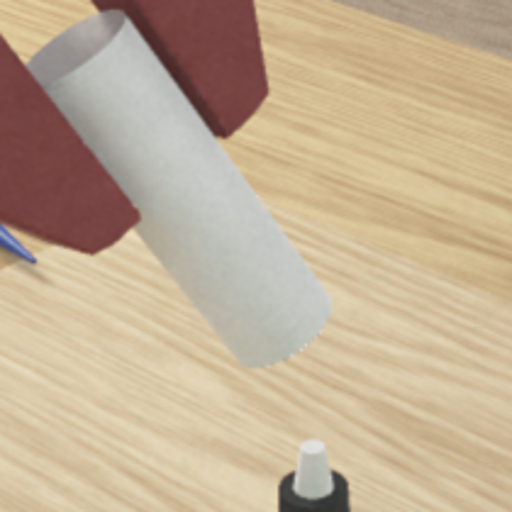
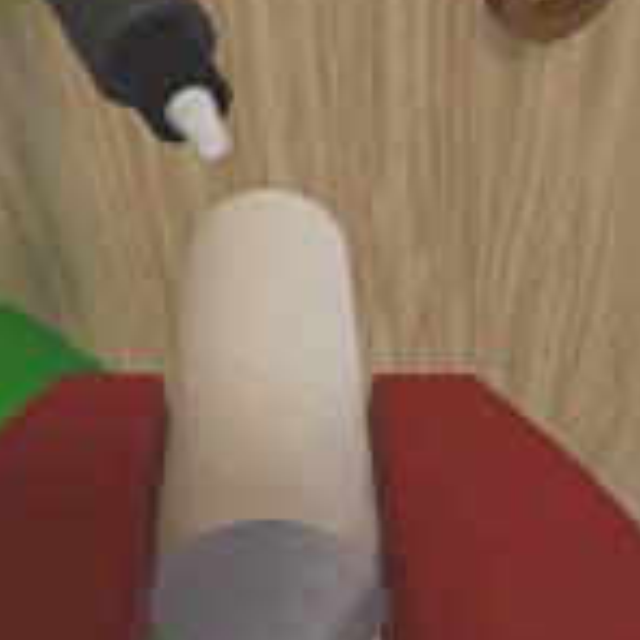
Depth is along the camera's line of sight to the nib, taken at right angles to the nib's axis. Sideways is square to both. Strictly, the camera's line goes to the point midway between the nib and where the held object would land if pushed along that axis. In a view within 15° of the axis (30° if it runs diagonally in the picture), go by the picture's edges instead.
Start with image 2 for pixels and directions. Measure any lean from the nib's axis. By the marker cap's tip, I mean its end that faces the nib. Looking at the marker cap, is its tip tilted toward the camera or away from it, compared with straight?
away

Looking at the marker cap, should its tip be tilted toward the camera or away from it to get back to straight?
toward

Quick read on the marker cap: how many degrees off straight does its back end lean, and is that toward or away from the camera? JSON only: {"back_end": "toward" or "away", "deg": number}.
{"back_end": "toward", "deg": 27}

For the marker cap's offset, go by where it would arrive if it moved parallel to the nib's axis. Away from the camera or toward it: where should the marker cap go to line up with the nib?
Away from it

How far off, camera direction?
2.7 mm too close to the camera.

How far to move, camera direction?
2.7 mm away from the camera.

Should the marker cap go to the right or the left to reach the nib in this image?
The right

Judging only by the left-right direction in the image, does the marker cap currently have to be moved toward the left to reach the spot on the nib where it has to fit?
No

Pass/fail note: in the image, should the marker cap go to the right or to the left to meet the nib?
To the right

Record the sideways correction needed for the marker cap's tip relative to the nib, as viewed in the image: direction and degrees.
Left, 14°
